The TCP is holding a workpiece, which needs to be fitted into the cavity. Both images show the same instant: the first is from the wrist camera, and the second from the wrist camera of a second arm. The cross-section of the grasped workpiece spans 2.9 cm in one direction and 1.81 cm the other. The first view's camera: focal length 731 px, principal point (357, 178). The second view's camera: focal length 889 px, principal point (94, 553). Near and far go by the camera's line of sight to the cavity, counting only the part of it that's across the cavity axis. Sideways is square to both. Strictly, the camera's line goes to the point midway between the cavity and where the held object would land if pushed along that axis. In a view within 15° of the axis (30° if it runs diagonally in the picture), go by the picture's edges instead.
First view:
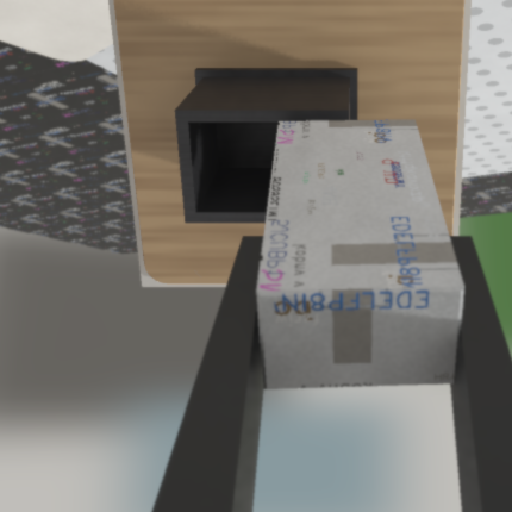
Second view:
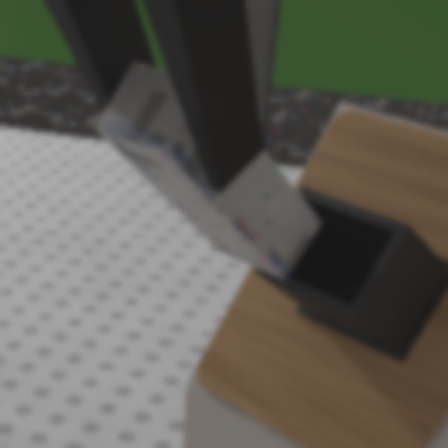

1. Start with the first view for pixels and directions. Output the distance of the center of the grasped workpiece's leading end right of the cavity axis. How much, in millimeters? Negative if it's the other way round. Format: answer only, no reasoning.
17.5
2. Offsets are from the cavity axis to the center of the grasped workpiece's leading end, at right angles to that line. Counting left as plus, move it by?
17.5 mm
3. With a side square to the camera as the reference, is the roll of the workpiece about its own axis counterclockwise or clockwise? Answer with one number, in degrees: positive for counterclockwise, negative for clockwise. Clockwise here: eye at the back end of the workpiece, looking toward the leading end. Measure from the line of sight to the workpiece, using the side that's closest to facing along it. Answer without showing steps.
-3.6
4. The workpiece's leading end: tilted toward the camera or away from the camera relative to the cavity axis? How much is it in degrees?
Toward, 6.0 degrees
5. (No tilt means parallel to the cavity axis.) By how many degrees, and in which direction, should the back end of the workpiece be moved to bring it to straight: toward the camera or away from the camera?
6.0°, toward the camera
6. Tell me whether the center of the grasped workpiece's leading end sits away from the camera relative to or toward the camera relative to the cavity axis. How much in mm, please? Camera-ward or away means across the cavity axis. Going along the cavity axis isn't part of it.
Toward, 7.3 mm
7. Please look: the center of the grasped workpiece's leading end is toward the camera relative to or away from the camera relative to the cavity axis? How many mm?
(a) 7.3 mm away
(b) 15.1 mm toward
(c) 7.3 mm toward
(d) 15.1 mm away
c
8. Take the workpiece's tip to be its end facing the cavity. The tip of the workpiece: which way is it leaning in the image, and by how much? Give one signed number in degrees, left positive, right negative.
3.9°
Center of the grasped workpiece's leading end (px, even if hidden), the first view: (347, 157)
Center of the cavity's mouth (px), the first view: (264, 168)
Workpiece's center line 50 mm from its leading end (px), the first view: (357, 295)
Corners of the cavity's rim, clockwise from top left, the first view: (188, 122), (336, 122), (337, 212), (195, 212)
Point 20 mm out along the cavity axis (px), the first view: (252, 202)
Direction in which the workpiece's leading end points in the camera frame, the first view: [-0.04, -0.46, 0.89]
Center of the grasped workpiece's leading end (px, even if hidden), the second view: (267, 237)
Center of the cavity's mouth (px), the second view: (327, 250)
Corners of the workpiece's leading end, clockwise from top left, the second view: (250, 198), (320, 224), (284, 278), (218, 249)
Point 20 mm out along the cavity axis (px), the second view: (293, 220)
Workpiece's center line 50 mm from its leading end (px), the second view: (174, 133)
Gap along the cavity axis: 3.0 mm
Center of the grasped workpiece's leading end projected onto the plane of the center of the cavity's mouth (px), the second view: (272, 241)
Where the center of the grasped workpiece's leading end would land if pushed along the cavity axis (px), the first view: (347, 153)
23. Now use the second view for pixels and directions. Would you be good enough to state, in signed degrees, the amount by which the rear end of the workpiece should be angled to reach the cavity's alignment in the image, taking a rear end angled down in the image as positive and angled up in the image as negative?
+5.9°
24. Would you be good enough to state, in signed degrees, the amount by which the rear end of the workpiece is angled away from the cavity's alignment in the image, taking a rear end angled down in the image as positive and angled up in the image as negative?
-5.9°
